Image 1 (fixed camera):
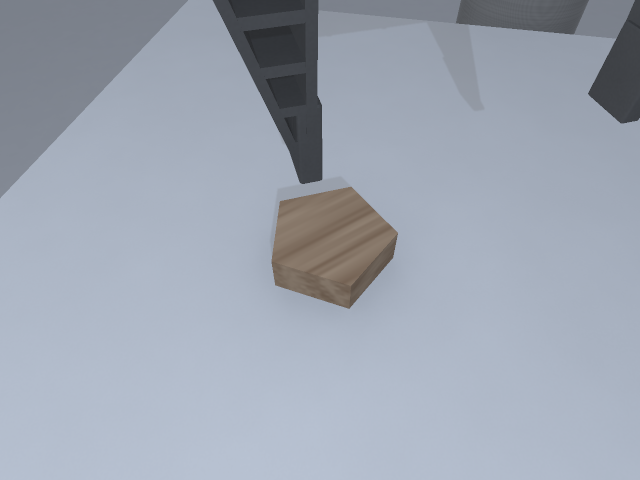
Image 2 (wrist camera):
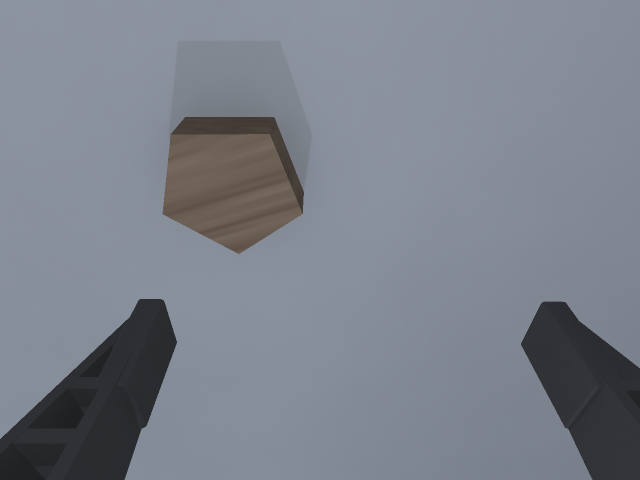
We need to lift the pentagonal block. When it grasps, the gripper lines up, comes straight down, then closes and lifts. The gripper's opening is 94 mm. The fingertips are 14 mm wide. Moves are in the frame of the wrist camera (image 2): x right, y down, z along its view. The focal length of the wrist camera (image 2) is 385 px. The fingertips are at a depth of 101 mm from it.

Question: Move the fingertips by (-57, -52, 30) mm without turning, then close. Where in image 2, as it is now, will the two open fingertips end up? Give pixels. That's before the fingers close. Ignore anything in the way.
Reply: (39, 148) and (315, 151)

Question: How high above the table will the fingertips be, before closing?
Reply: 7 mm

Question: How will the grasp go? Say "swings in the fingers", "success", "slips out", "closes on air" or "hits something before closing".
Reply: success

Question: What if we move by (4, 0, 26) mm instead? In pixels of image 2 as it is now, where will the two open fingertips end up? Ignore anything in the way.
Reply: (215, 304) and (500, 306)

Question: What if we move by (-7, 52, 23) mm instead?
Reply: (178, 469) and (470, 469)

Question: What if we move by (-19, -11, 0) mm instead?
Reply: (98, 280) and (457, 283)

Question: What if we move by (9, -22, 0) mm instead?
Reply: (206, 236) and (563, 240)

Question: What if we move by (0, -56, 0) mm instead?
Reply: (172, 105) and (530, 110)

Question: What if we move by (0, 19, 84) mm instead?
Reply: (239, 325) and (434, 326)
